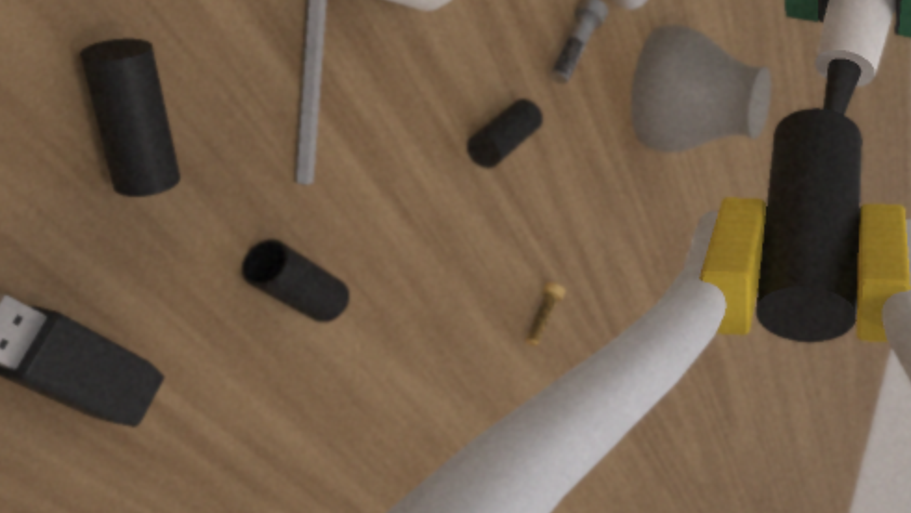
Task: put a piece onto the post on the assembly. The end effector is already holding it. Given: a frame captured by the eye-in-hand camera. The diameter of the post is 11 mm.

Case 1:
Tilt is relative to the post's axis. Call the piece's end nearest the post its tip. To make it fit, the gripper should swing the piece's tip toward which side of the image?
Right

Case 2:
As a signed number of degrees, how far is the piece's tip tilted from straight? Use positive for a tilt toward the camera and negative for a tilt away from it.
-12°

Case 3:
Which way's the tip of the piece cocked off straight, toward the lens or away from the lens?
Away

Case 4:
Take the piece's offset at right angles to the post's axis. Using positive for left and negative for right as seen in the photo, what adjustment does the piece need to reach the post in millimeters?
-1.4 mm

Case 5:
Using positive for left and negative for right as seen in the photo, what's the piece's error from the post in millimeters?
+1.4 mm

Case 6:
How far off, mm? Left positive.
1.4 mm
